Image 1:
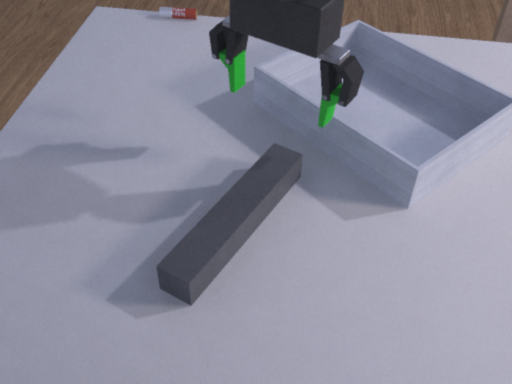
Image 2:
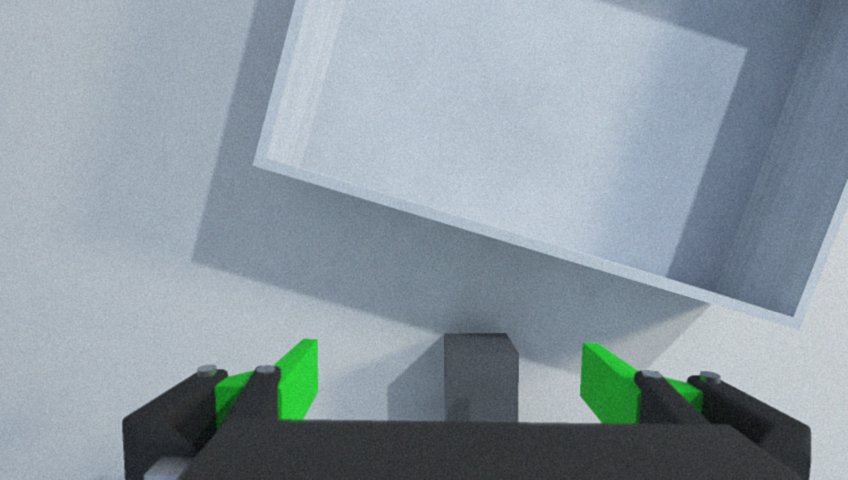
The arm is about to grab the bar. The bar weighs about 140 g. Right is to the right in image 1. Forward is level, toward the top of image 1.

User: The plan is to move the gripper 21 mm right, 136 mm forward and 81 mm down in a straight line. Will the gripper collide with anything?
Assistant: Yes.
